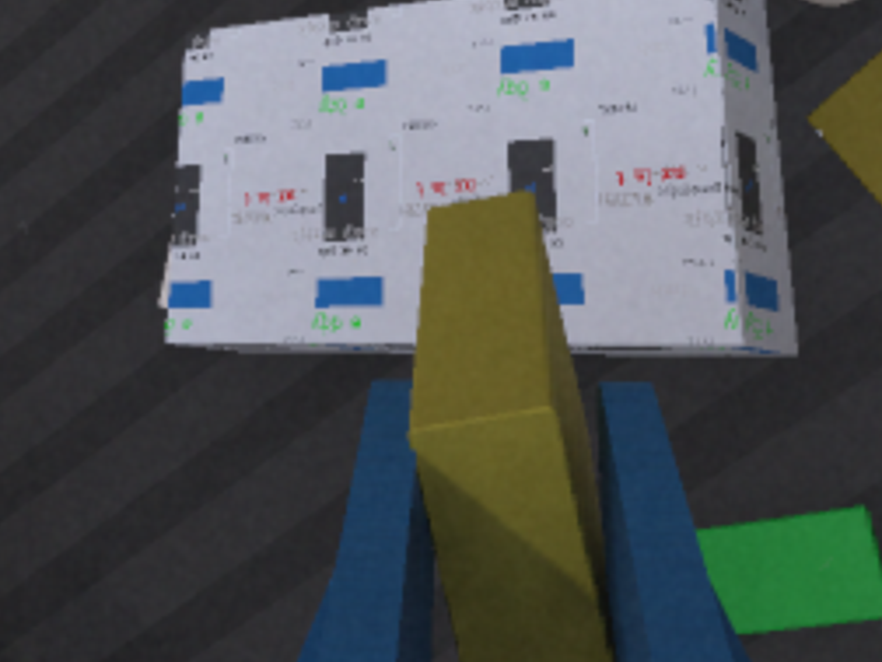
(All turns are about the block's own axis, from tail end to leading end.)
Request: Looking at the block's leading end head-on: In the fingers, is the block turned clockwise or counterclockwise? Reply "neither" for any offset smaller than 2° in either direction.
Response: clockwise
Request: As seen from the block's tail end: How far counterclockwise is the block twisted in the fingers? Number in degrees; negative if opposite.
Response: +10
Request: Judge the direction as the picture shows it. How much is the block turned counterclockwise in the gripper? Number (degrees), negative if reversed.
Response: +10
